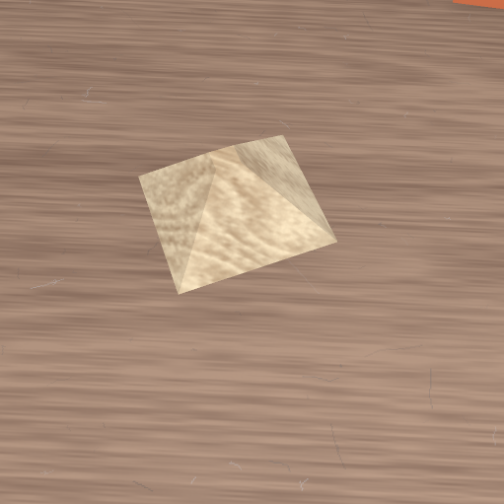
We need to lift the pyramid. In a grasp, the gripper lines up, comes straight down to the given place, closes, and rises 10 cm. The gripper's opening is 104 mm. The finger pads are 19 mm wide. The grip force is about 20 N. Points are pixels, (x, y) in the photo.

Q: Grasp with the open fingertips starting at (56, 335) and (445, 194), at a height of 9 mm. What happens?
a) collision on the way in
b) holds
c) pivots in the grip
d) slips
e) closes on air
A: e
